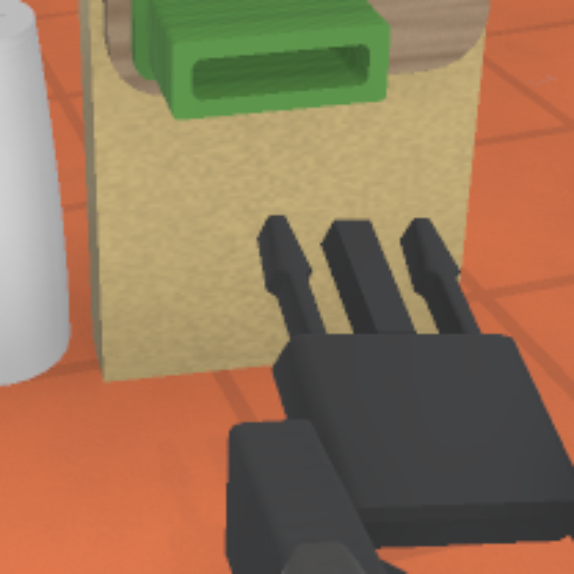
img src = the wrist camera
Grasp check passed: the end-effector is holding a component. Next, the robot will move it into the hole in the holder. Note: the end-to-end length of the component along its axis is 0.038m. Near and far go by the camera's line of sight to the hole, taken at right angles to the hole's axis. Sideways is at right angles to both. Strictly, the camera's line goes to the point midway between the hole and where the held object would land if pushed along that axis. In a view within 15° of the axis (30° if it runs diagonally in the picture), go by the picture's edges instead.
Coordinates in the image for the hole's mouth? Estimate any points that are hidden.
[280, 72]

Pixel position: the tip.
[343, 228]

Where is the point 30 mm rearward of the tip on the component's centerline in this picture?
[434, 461]

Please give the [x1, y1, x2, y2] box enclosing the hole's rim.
[192, 43, 370, 101]

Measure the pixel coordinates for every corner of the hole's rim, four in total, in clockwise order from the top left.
[192, 60], [370, 43], [367, 84], [192, 101]

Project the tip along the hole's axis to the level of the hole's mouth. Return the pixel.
[276, 119]

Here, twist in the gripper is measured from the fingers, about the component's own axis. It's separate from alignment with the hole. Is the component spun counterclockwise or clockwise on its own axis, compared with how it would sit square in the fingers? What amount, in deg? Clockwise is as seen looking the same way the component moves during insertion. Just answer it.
Clockwise, 10°

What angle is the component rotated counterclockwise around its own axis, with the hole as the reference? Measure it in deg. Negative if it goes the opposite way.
-12

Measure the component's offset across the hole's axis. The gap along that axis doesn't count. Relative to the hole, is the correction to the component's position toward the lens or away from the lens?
Toward the lens

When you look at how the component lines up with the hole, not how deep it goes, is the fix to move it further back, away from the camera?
No

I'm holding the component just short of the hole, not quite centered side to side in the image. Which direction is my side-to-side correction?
Rightward.

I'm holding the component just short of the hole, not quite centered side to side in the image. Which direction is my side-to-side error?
Leftward.

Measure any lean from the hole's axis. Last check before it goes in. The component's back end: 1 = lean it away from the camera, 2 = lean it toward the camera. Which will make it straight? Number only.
2
